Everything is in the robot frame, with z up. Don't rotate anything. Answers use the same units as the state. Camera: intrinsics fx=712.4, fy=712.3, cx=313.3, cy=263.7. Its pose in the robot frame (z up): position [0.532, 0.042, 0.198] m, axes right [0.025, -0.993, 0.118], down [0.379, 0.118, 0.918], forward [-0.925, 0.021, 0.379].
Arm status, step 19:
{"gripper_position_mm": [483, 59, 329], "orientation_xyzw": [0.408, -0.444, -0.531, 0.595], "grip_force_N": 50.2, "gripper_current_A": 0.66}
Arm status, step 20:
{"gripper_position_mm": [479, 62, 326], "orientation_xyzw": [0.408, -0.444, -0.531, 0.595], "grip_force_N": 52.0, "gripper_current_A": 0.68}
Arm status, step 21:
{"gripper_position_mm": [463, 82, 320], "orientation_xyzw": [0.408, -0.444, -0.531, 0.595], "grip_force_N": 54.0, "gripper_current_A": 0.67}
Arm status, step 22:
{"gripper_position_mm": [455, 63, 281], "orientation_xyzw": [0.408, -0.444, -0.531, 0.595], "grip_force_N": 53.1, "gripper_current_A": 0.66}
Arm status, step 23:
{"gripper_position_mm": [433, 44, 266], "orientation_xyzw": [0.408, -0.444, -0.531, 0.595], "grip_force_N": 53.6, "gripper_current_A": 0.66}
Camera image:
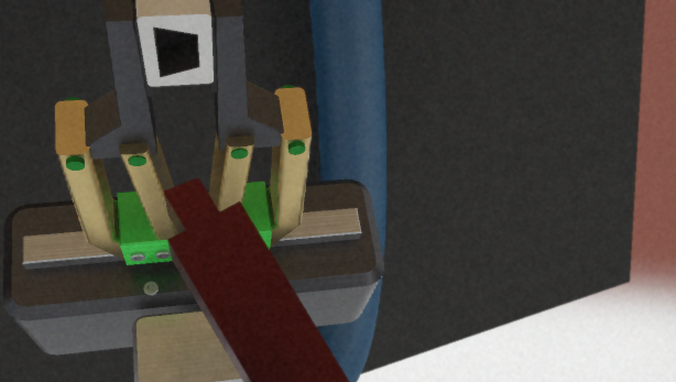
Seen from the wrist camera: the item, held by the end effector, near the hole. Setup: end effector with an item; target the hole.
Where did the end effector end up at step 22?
[455, 63, 281]
